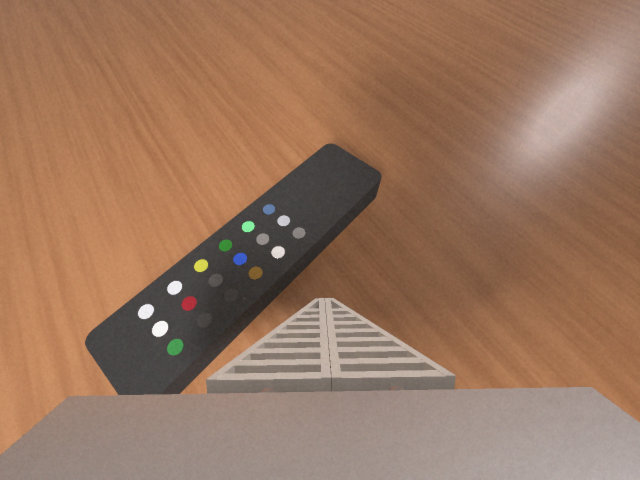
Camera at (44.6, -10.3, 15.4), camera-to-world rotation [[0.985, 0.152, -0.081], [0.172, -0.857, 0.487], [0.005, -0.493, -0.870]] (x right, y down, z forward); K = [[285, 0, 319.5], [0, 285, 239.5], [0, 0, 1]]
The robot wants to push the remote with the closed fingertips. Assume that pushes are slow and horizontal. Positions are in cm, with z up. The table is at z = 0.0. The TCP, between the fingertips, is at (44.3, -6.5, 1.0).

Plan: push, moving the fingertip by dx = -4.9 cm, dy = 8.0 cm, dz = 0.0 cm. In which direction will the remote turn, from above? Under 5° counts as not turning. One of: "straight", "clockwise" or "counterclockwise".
counterclockwise
